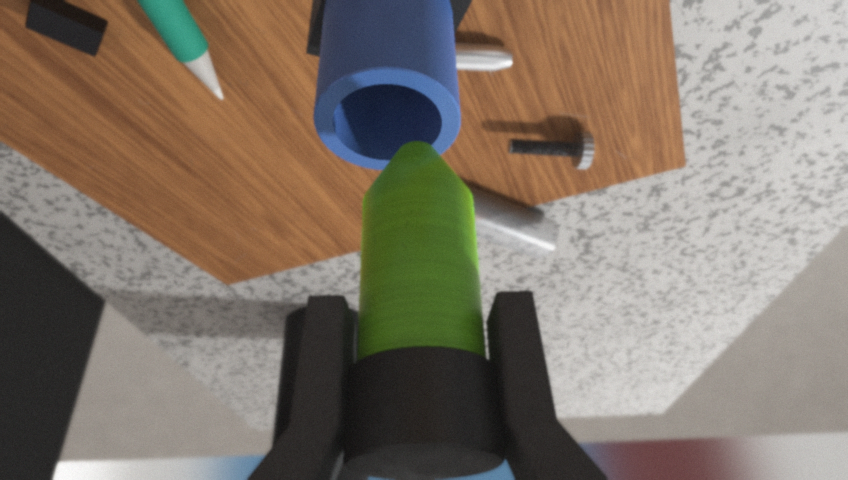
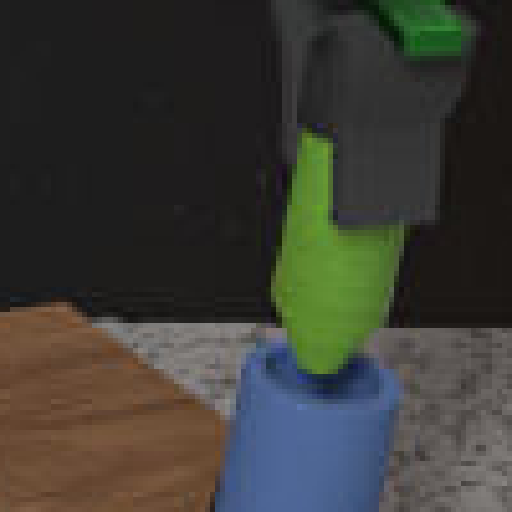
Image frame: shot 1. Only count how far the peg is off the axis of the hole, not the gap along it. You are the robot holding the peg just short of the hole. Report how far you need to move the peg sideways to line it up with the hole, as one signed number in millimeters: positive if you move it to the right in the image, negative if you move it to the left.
-7.0 mm
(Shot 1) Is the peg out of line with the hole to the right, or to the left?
right
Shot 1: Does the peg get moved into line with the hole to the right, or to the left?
left
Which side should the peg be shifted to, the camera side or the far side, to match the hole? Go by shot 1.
The camera side, 4.0 mm.
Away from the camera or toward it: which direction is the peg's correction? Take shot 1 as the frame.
Toward the camera.
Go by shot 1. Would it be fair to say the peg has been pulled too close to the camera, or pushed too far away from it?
pushed
